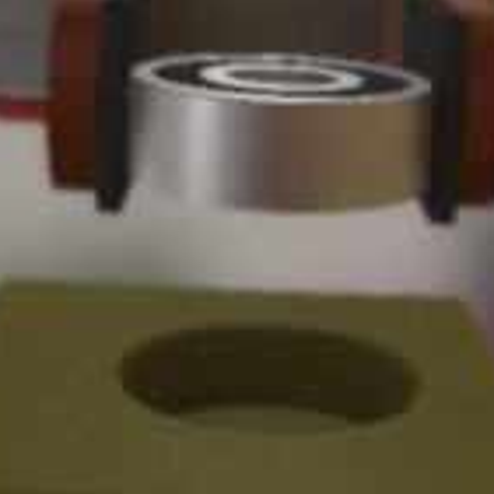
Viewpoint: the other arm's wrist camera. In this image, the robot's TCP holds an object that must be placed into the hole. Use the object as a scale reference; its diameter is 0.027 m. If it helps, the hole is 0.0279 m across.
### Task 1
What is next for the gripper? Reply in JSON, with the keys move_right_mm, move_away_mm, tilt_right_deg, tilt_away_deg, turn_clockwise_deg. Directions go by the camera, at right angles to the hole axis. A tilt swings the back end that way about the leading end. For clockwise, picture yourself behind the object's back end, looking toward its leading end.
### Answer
{"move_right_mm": 0.2, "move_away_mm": 0.1, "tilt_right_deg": 0, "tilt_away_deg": 0, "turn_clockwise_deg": 0}
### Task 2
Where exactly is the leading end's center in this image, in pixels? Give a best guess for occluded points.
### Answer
(277, 176)
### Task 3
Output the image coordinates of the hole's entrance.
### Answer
(270, 373)
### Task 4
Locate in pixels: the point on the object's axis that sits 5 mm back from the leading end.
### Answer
(279, 121)
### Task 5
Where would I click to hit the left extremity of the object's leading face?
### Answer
(127, 168)
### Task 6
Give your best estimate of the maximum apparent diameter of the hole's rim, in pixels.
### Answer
300 px
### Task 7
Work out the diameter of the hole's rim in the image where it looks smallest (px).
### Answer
106 px
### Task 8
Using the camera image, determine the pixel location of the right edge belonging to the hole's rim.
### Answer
(419, 379)
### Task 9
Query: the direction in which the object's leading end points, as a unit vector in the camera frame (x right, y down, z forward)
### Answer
[-0.06, 0.99, 0.15]
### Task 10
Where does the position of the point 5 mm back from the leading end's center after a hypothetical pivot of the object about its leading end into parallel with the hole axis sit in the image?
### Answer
(279, 121)
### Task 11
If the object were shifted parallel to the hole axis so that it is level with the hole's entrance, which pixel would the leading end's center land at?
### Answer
(268, 373)
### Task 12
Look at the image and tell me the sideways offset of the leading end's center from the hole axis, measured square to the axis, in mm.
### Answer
0.2 mm
